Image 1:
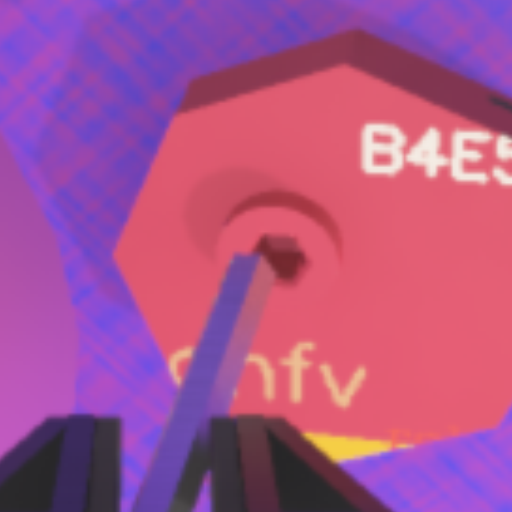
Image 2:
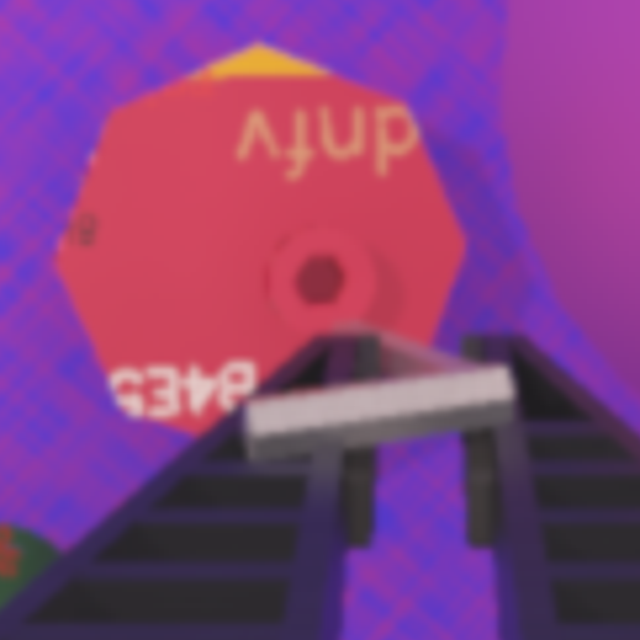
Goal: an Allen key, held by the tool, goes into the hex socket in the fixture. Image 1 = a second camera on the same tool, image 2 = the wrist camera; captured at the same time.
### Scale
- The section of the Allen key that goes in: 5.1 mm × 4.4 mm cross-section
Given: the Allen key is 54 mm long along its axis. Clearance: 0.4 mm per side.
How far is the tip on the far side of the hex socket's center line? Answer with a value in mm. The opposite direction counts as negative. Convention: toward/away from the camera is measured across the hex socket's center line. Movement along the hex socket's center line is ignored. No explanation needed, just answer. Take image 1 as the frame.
-5.2

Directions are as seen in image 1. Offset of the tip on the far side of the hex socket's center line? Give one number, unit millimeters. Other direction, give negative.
-5.2

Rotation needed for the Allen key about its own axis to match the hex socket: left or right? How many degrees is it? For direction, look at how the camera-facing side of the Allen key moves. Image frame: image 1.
4 deg right

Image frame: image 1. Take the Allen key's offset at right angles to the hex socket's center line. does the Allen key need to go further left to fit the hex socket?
no

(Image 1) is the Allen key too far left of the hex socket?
yes

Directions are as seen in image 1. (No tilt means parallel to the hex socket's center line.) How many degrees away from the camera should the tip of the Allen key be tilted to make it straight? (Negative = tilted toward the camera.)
2°
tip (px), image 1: (250, 271)
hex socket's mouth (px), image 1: (277, 260)
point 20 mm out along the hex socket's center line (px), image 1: (239, 373)
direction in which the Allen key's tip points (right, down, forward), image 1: [0.24, -0.55, 0.80]
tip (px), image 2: (346, 341)
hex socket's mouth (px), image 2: (322, 281)
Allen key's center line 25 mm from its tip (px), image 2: (398, 364)
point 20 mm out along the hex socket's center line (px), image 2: (354, 297)
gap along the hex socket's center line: 11.2 mm
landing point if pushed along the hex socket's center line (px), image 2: (329, 330)
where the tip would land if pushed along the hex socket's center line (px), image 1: (271, 211)
